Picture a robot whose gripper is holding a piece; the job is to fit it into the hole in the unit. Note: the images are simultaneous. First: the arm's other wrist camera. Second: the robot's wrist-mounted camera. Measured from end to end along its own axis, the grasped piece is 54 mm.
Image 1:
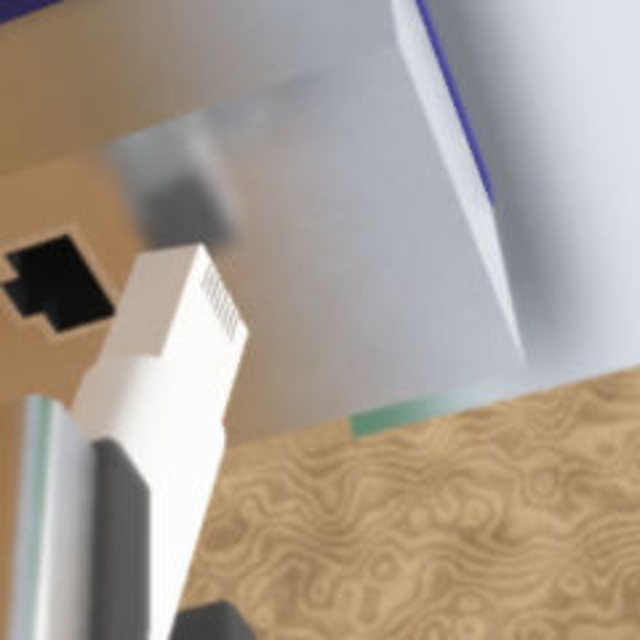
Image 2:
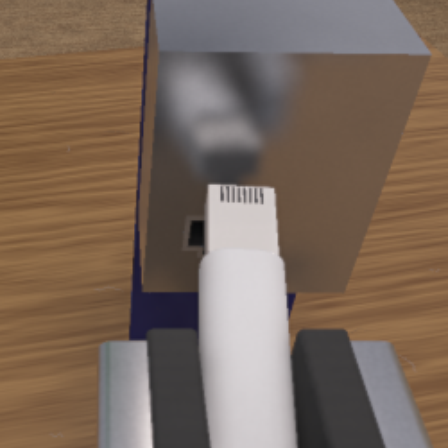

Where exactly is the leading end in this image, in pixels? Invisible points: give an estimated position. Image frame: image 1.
(193, 291)

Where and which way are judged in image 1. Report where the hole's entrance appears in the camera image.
(62, 285)

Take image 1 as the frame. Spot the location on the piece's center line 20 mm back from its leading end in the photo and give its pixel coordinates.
(140, 449)

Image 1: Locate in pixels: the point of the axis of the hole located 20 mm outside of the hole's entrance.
(51, 437)

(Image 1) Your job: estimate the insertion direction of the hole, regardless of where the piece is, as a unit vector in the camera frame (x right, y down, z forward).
[0.03, -0.71, 0.70]

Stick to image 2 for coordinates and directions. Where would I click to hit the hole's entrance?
(219, 233)

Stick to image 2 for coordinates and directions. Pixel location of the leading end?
(238, 196)

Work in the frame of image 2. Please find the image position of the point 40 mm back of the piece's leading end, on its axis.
(245, 403)

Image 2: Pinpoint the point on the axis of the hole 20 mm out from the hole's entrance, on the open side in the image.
(232, 306)

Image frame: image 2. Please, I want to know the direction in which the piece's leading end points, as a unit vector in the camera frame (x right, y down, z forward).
[0.08, -0.84, 0.54]

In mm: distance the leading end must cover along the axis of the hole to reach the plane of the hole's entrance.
5.3 mm

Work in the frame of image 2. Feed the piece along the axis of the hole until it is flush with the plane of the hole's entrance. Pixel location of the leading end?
(234, 179)

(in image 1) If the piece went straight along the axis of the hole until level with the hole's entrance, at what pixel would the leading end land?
(193, 254)

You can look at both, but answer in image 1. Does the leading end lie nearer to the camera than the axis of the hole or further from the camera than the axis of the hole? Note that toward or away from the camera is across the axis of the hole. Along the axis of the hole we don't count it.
nearer

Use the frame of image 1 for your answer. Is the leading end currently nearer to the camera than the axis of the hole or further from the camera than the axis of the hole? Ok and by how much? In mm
nearer, 4.7 mm

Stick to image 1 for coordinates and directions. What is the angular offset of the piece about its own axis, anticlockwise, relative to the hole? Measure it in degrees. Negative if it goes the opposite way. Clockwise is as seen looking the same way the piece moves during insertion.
1
